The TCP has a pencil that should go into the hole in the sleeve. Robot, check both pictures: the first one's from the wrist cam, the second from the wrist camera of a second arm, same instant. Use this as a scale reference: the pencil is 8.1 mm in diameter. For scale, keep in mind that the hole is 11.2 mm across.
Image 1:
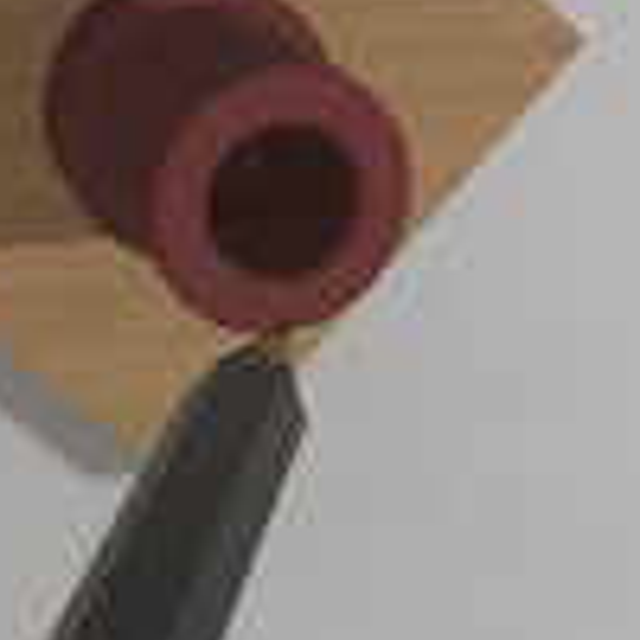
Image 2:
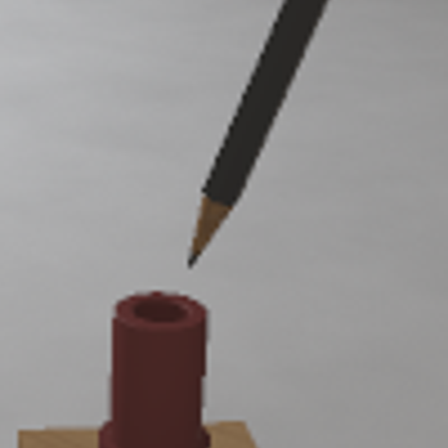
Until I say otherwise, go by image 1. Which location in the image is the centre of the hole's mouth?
x=281, y=204
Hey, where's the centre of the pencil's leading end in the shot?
x=284, y=326
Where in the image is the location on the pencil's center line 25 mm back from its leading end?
x=230, y=440
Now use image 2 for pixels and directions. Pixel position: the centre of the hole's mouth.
x=161, y=310
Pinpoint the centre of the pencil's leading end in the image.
x=189, y=267
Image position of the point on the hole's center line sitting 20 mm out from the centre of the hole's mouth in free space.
x=166, y=217
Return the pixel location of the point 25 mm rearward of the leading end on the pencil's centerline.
x=232, y=169
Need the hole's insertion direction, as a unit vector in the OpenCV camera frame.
[-0.04, 0.89, 0.45]
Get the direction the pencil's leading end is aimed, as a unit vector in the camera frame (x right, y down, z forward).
[-0.31, 0.72, 0.62]
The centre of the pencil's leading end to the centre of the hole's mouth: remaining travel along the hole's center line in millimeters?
7.8 mm
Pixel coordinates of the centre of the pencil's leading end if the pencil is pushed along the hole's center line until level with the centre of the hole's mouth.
x=186, y=302
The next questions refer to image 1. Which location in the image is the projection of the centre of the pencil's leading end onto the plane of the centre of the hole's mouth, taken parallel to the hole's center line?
x=259, y=296
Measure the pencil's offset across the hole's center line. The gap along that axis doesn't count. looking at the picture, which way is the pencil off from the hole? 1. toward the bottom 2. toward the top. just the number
1
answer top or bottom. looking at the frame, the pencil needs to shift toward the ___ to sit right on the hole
top
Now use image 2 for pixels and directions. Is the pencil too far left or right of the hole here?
right
